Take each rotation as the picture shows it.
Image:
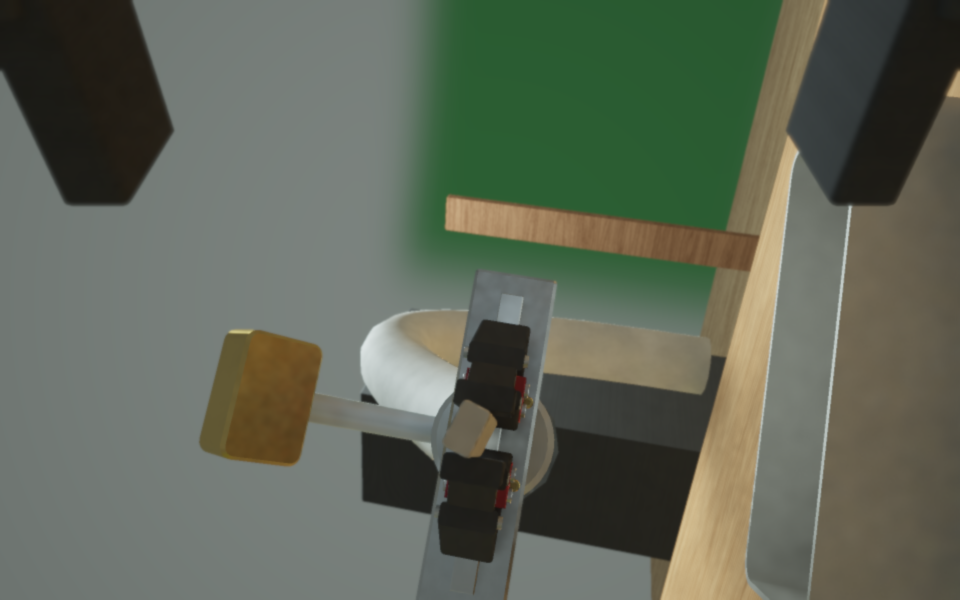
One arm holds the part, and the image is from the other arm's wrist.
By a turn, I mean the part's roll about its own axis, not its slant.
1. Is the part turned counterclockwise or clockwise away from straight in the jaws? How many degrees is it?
18° clockwise
